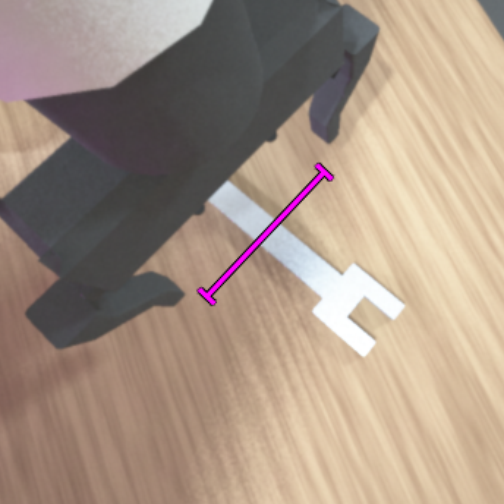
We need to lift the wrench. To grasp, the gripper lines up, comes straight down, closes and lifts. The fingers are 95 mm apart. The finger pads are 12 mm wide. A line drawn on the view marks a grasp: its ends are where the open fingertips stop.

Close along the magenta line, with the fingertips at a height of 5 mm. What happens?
It's held firmly, and lifts cleanly.
